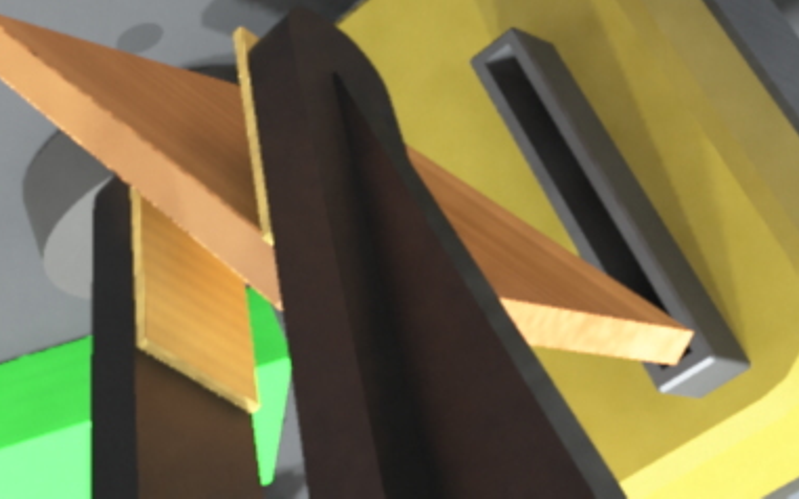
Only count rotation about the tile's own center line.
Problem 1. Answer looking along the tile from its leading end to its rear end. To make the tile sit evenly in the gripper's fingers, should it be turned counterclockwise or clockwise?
Counterclockwise

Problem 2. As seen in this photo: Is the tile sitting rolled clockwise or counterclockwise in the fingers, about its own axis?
Counterclockwise

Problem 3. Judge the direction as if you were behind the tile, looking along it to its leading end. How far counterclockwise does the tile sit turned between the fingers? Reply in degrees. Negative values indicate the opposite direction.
24

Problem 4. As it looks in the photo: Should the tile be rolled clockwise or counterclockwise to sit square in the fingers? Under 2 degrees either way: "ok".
Clockwise
